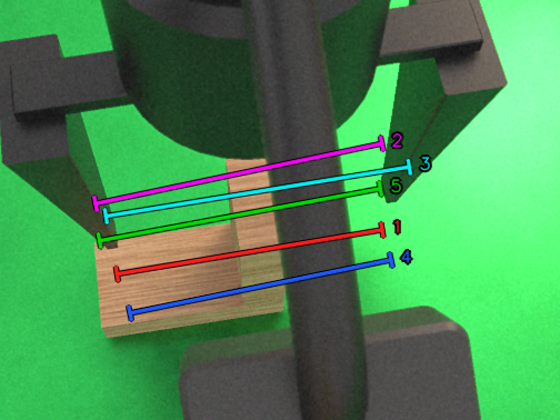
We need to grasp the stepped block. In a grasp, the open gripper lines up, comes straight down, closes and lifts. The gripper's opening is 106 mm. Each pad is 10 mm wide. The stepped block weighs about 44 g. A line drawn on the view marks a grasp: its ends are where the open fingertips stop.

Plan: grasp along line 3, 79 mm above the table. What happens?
The fingers miss it, and close on air.
